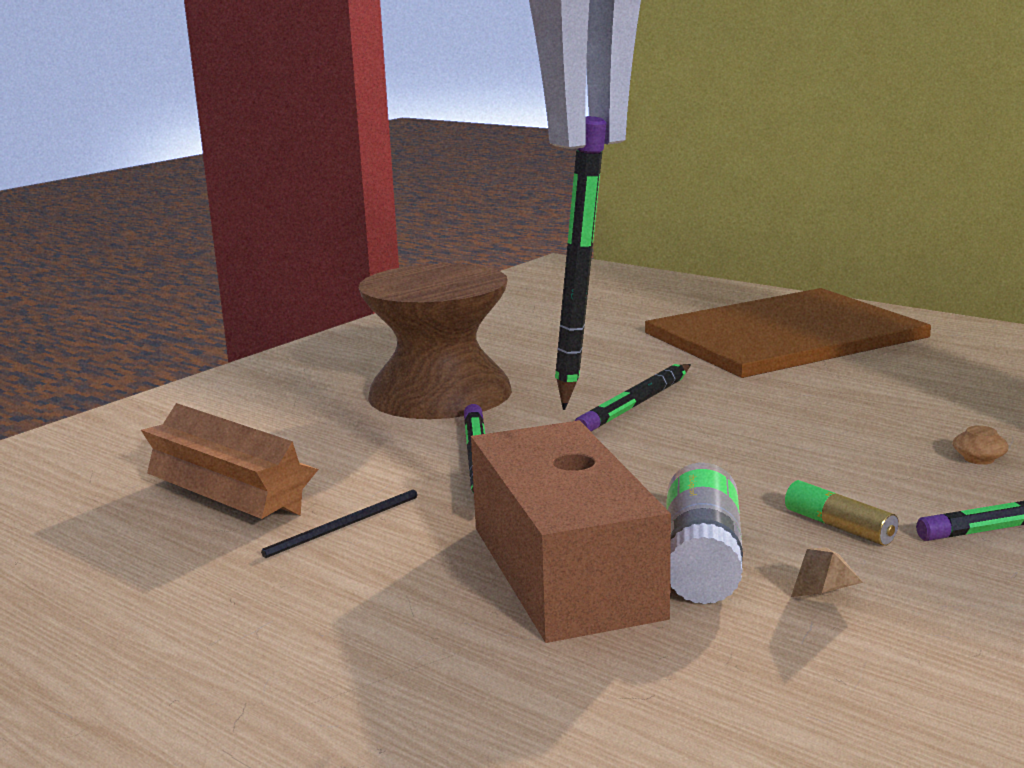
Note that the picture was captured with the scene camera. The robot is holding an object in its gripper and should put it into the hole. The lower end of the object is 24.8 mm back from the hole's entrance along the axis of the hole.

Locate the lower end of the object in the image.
[563, 409]
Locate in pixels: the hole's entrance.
[573, 461]
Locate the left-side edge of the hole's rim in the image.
[552, 462]
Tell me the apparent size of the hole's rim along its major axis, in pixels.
42 px
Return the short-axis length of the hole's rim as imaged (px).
16 px
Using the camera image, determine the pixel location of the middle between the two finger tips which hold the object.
[587, 144]
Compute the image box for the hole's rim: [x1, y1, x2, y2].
[552, 453, 594, 470]
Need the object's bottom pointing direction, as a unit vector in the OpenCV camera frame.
[-0.07, 0.90, 0.43]
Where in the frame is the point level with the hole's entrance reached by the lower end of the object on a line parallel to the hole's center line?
[565, 466]
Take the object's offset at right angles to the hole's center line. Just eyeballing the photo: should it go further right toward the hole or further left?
It should go further right.
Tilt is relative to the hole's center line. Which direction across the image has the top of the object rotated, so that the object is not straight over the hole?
Right
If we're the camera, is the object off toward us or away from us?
toward us
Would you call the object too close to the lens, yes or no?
Yes
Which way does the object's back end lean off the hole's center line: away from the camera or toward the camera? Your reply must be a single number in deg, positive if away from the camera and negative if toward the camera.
-5
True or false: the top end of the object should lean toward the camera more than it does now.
False
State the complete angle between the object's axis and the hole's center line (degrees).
8°
